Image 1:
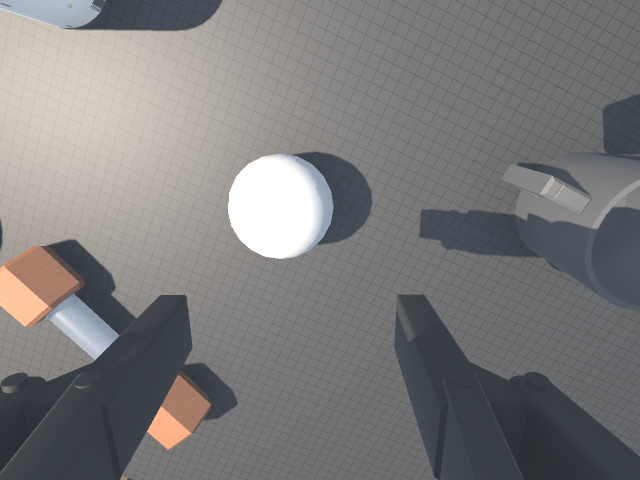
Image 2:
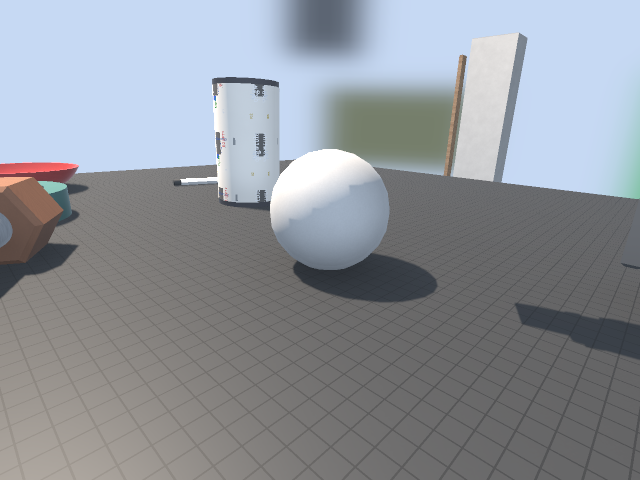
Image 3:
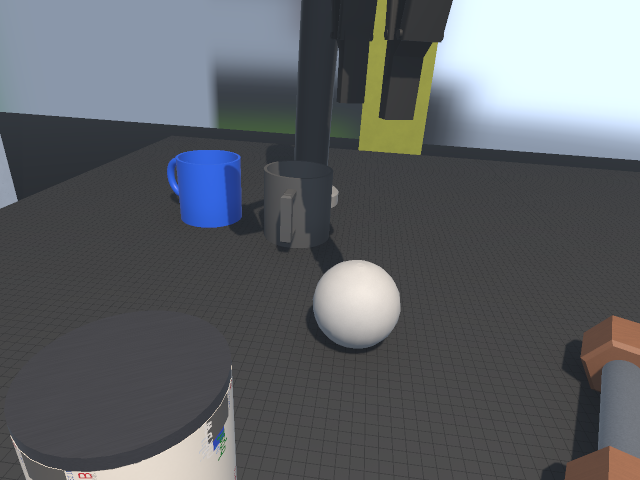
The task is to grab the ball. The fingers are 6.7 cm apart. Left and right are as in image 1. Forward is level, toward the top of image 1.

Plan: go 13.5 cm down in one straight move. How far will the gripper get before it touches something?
About 11.8 cm
